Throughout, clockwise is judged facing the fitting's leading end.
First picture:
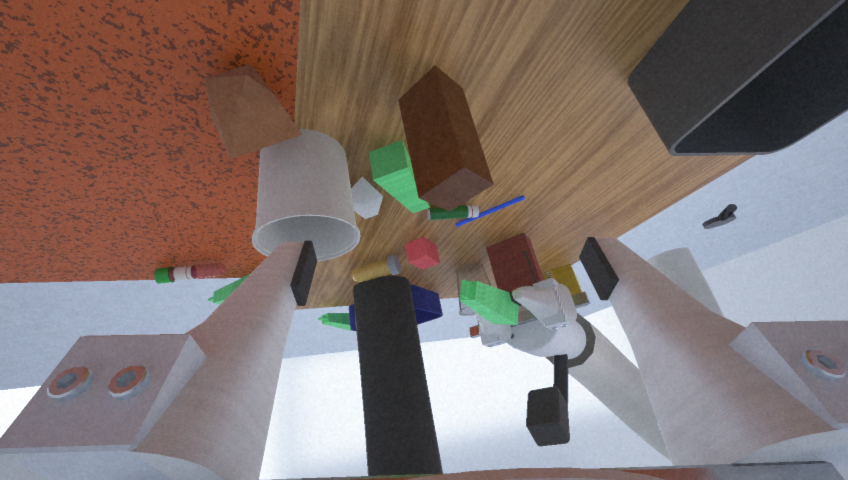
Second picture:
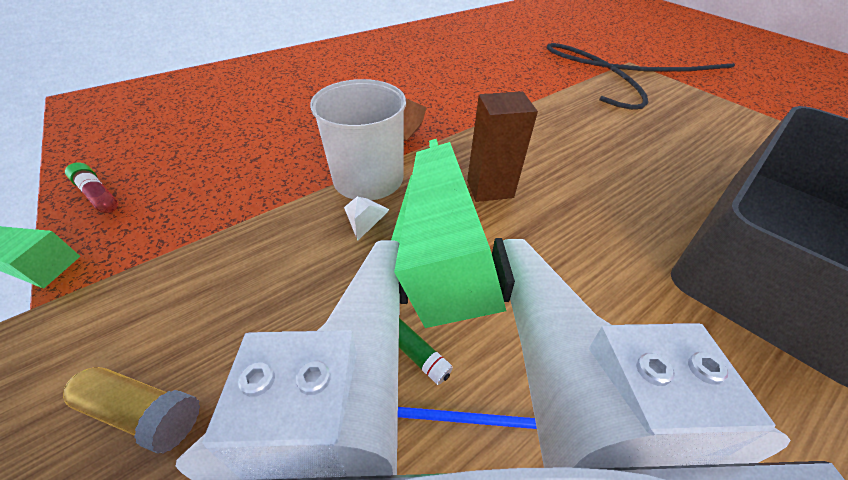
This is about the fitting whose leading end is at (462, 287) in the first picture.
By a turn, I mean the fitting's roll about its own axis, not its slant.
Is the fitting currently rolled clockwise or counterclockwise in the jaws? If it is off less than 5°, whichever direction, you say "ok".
clockwise
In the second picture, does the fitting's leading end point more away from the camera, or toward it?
away
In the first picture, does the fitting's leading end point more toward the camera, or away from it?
toward
